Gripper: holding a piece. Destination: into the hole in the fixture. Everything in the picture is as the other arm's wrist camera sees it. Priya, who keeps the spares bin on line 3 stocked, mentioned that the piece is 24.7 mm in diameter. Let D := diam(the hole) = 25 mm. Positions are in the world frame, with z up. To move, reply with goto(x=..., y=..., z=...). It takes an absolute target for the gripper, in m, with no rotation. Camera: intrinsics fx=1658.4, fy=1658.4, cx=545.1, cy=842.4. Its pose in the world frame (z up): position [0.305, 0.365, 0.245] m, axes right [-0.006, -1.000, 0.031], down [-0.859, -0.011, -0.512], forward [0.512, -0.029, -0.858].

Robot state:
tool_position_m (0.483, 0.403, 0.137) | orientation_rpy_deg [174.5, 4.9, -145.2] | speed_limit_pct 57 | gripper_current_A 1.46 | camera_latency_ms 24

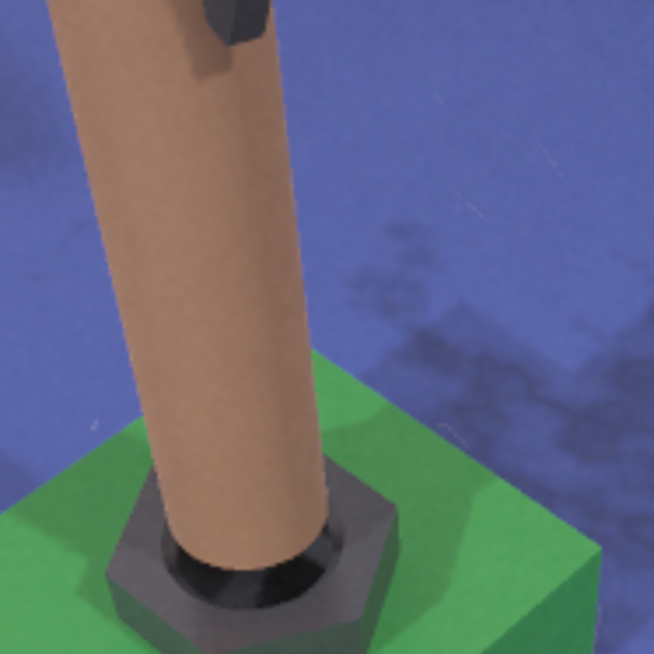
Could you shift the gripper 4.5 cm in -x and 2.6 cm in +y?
goto(x=0.438, y=0.429, z=0.137)
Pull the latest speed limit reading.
57%
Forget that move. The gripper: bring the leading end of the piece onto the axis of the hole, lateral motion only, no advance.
goto(x=0.483, y=0.403, z=0.137)
